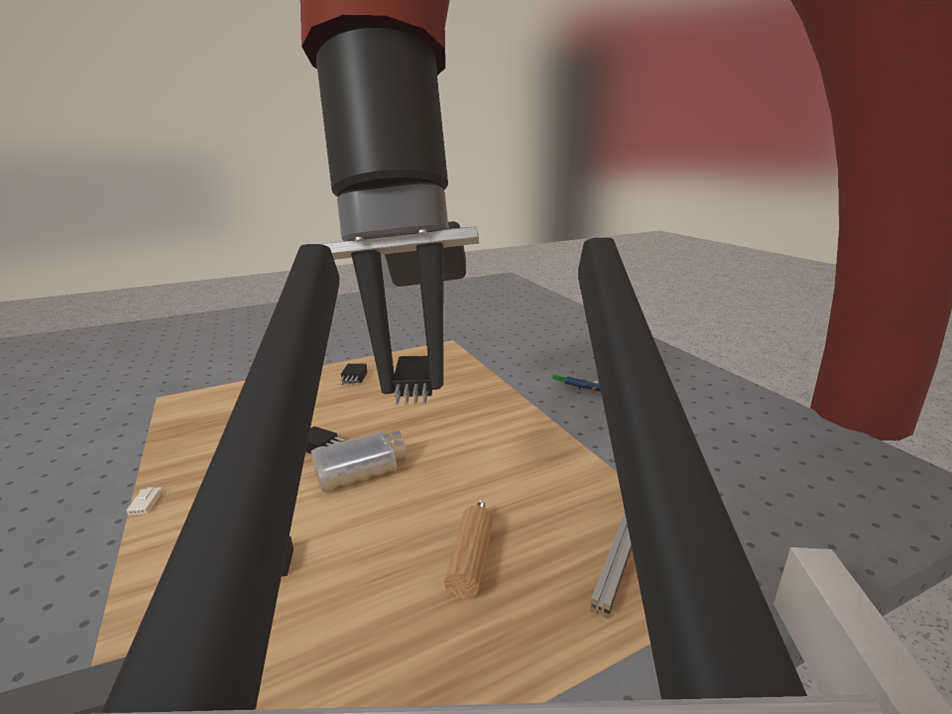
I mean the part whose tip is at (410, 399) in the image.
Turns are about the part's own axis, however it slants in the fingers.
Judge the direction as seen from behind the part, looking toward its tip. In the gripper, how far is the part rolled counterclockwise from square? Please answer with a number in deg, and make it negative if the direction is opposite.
5
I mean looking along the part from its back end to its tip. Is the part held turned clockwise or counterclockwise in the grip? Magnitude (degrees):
counterclockwise, 5 deg
